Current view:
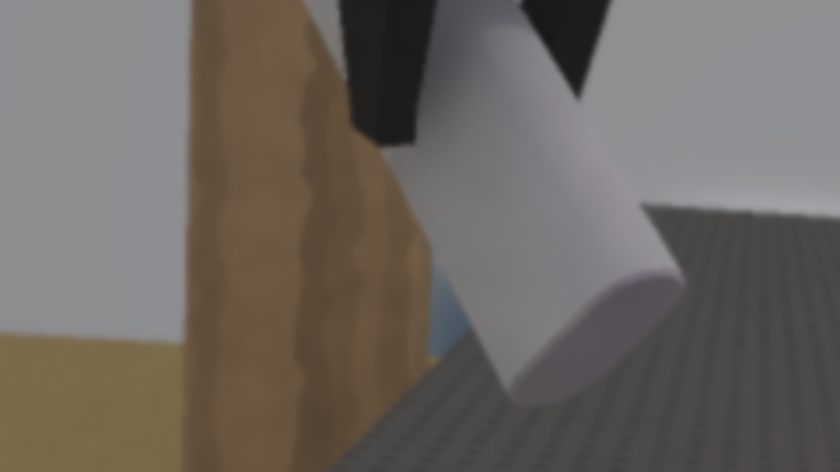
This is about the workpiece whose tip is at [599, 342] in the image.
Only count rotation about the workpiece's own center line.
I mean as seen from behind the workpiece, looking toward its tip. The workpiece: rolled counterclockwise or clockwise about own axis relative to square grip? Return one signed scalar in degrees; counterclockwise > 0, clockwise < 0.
19
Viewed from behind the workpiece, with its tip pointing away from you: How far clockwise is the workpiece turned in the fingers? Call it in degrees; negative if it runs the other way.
-19
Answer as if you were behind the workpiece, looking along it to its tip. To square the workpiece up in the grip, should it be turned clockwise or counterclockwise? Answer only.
Clockwise
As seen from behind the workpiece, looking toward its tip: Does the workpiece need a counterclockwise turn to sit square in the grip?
No
